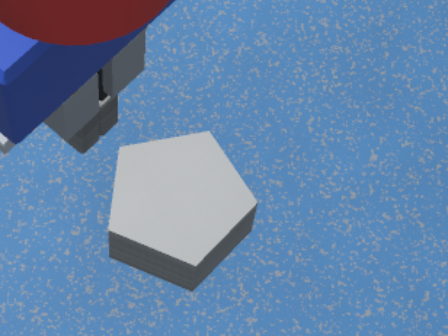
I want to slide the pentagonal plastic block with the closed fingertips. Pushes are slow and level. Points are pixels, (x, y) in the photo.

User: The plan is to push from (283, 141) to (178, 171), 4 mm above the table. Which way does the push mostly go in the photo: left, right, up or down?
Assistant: left

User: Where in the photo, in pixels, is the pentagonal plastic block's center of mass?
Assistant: (176, 209)

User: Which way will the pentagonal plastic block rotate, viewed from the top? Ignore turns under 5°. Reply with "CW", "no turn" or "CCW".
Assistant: CCW
